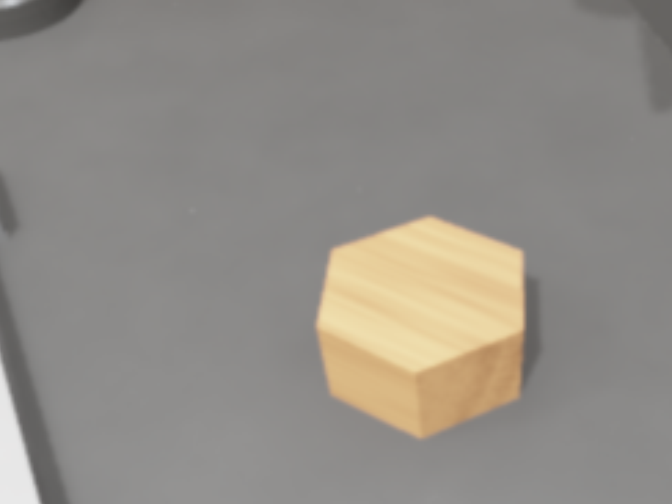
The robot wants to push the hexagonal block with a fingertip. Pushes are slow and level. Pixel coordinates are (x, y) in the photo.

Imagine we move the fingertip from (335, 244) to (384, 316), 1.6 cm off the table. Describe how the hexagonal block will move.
It slides, and turns counterclockwise by about 10° (seen from above).
